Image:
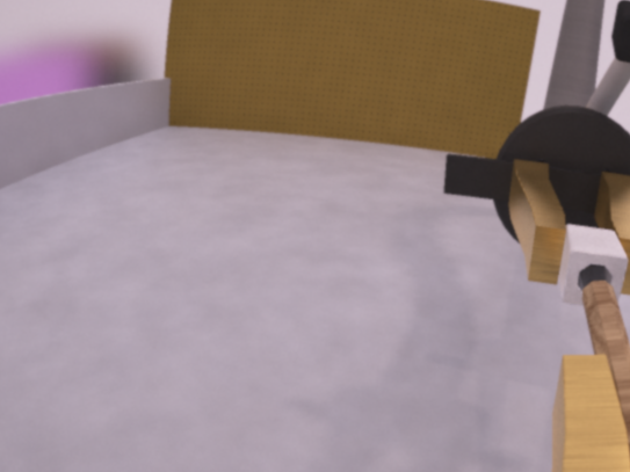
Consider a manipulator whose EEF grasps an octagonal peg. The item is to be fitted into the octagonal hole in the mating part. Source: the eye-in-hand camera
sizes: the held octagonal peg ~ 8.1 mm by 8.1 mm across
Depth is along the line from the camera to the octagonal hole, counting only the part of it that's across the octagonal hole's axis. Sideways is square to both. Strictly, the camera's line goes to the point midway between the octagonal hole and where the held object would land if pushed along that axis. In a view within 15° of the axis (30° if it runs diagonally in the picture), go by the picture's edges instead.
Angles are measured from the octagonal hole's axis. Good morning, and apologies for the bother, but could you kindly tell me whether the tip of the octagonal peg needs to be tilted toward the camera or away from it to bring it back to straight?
Away

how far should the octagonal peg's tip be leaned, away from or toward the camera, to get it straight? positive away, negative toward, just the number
+17°

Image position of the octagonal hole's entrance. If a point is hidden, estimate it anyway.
(594, 281)

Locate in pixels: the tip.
(597, 292)

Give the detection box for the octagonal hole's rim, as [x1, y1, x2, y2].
[577, 264, 612, 296]

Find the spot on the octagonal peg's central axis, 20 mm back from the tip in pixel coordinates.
(612, 349)

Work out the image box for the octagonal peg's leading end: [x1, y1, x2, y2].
[582, 280, 612, 304]

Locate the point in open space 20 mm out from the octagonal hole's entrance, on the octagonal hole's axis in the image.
(603, 315)

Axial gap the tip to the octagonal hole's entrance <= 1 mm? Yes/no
no

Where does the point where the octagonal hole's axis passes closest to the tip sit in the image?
(597, 292)

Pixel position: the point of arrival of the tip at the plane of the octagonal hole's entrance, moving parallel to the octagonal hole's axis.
(594, 280)

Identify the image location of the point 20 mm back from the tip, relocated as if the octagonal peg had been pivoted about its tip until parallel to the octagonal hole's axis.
(607, 330)
